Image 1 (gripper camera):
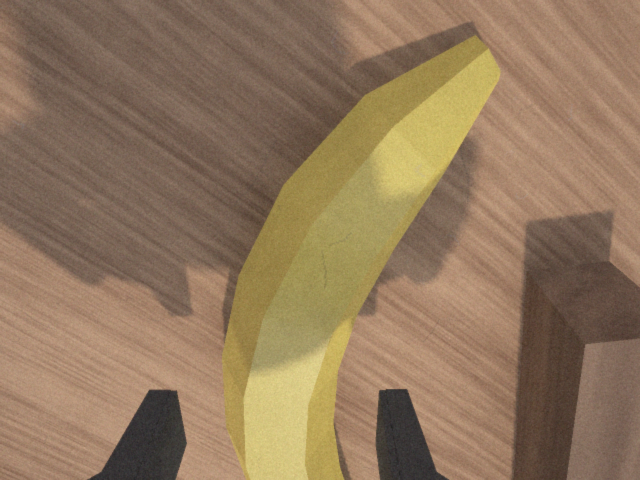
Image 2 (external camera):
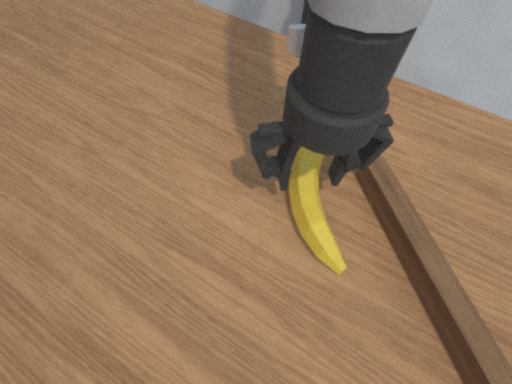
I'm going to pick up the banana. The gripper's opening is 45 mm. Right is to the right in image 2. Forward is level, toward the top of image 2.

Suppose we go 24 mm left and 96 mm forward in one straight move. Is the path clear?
Yes
